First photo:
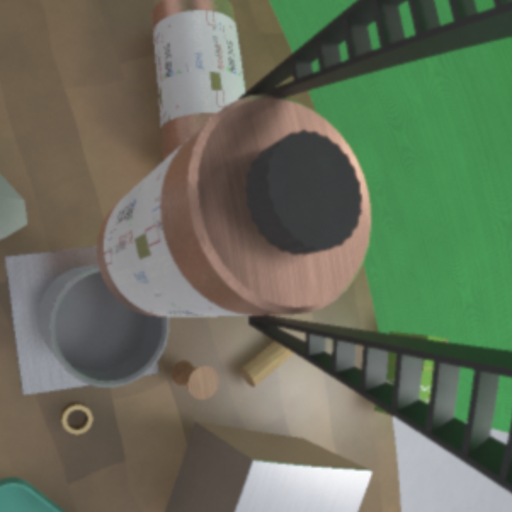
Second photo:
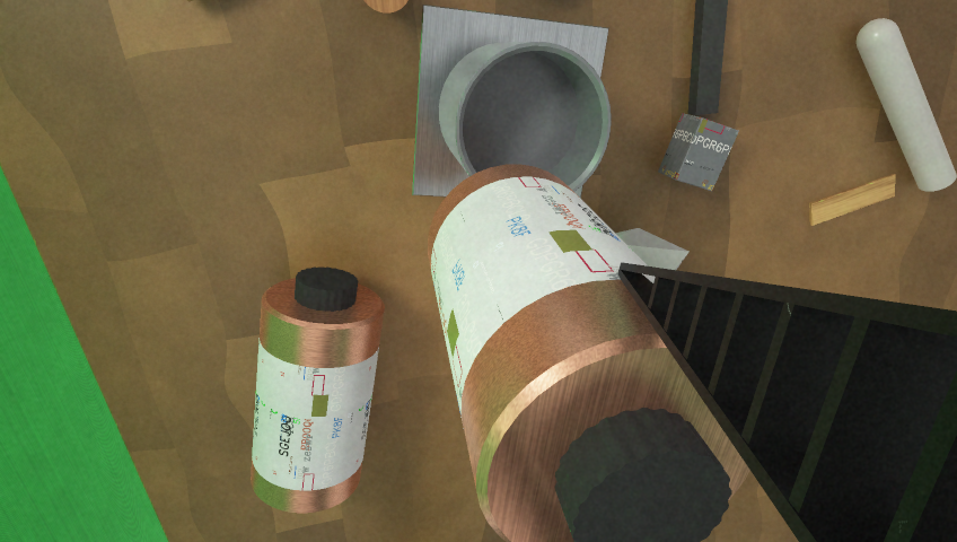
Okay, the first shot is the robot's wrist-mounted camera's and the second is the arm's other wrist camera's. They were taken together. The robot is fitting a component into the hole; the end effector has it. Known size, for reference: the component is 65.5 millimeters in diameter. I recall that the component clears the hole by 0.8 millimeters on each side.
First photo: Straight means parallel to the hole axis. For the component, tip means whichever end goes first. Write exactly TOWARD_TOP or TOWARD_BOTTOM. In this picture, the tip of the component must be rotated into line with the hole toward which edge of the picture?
TOWARD_TOP
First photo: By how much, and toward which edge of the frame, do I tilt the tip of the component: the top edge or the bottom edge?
4° toward the top edge
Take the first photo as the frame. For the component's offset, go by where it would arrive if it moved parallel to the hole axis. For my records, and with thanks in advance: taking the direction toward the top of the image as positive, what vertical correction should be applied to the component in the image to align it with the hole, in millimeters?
-43.7 mm
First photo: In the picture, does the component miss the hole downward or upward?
It misses upward in the picture.
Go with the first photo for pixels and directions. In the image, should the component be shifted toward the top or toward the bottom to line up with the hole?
Toward the bottom
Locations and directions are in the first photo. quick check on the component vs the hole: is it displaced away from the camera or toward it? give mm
away from the camera, 8.5 mm
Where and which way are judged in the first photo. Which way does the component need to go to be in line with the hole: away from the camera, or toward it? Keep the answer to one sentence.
It needs to go toward the camera.
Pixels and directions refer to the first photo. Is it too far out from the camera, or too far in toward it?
Too far out from the camera, 8.5 mm.
